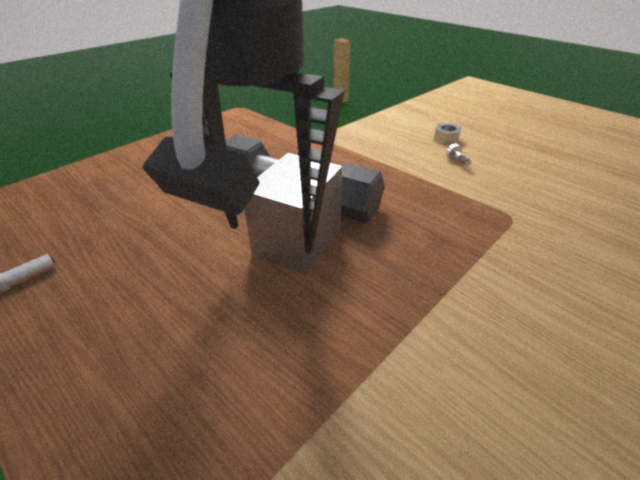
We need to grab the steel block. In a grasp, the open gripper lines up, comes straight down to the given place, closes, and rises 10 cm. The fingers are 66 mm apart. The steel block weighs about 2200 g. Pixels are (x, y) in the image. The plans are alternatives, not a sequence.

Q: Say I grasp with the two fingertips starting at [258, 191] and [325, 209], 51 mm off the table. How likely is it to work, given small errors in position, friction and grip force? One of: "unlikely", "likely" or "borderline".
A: borderline

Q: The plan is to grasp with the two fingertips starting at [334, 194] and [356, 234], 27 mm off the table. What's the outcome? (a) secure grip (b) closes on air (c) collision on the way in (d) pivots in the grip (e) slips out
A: c

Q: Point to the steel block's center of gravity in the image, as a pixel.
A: [296, 211]
